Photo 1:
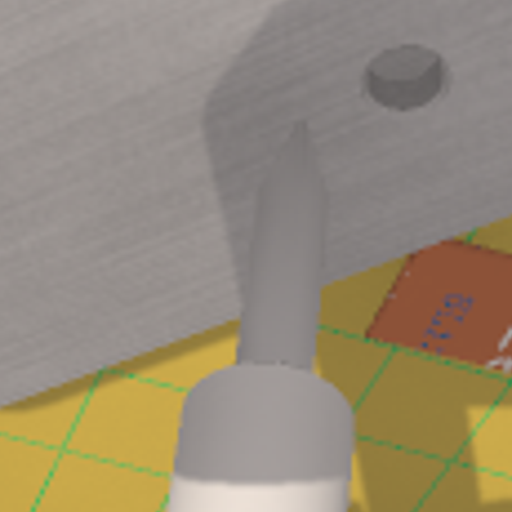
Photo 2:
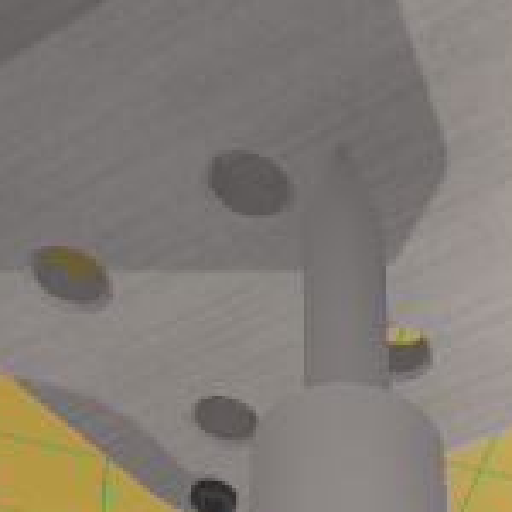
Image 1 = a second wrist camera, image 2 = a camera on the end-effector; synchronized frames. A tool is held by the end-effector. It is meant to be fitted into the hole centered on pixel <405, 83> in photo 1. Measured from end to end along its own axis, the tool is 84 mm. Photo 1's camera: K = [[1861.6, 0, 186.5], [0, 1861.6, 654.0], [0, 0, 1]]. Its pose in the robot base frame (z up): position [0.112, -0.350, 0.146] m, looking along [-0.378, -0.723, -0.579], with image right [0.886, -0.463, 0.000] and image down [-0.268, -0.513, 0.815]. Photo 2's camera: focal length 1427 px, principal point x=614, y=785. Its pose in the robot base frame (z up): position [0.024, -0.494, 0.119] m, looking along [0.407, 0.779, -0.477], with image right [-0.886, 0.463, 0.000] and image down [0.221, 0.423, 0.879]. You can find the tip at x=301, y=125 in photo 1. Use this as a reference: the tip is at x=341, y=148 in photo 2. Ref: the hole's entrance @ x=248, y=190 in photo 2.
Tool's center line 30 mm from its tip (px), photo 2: x=348, y=439
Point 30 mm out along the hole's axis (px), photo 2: x=195, y=487
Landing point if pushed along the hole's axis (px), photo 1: x=301, y=123
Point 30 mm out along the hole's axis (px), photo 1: x=435, y=360
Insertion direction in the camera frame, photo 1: [0.00, -0.82, 0.58]
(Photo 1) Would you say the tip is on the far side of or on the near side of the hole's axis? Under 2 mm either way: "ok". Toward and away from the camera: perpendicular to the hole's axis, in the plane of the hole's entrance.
Far side
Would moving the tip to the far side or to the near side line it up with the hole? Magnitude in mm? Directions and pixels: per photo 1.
Near side, 2.7 mm
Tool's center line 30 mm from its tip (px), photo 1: x=269, y=408
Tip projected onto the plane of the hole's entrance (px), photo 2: x=341, y=147
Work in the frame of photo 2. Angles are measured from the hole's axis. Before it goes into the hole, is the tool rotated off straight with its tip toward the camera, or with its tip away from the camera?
It's rotated with its tip away from the camera.
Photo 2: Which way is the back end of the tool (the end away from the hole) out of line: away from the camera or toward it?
Toward it
